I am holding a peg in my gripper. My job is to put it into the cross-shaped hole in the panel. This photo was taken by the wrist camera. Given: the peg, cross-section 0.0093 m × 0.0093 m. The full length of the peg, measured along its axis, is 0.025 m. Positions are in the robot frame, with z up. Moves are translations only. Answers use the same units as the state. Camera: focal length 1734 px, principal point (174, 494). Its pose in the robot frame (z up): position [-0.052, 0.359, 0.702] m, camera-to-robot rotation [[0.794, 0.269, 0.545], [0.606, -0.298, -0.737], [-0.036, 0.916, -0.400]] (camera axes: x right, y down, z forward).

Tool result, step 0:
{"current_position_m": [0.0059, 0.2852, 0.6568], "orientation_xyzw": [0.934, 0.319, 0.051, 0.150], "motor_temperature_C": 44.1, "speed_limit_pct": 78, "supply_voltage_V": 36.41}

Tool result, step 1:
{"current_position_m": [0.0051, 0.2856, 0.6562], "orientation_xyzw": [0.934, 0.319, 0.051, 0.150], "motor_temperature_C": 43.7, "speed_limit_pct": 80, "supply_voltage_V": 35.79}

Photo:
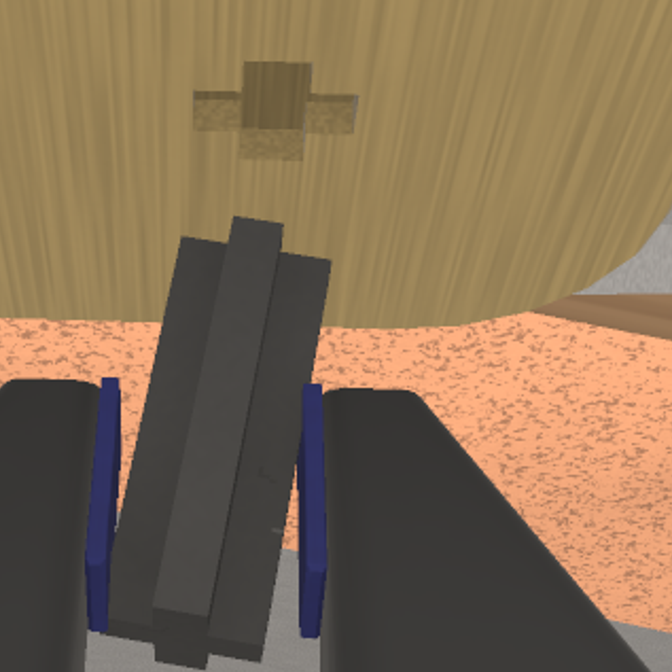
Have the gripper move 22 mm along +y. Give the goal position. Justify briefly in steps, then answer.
Now at [0.0051, 0.2856, 0.6562]
Move by [0.0000, 0.0220, 0.0000]
x: 0.0051 + 0.0000 = 0.0051
y: 0.2856 + 0.0220 = 0.3076
z: 0.6562 + 0.0000 = 0.6562
Answer: [0.0051, 0.3076, 0.6562]
